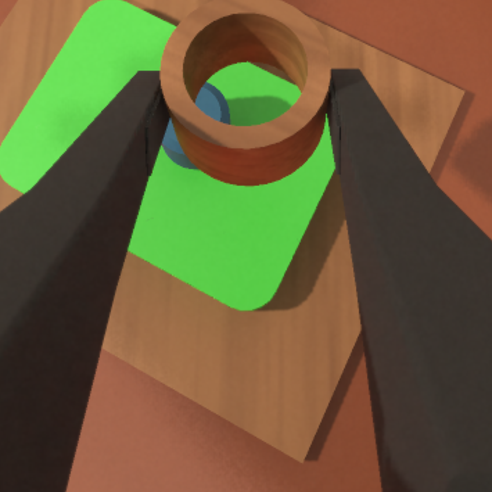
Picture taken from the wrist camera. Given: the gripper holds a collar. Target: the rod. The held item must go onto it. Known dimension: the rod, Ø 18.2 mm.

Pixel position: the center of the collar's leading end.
(249, 112)

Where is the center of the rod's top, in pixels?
(190, 114)

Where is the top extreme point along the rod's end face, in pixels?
(191, 85)

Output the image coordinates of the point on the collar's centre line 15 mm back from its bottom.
(246, 77)

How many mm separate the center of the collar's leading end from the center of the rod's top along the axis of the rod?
Hard to tell when looking along the axis: roughly 33 to 53 mm. A look from the side would settle it.

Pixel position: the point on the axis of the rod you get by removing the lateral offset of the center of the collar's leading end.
(174, 59)

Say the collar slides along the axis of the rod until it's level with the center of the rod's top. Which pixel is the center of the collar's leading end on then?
(250, 157)

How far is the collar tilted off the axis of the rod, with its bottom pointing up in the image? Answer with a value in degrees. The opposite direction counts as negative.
-8

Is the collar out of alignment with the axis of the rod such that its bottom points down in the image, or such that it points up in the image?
down

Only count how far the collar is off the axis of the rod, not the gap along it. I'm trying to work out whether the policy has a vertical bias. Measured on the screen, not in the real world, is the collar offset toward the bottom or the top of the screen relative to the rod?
Bottom

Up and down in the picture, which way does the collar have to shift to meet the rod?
Up

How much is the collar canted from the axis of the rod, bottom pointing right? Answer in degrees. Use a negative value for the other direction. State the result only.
+2

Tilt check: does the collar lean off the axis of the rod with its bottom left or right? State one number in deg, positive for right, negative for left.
+2
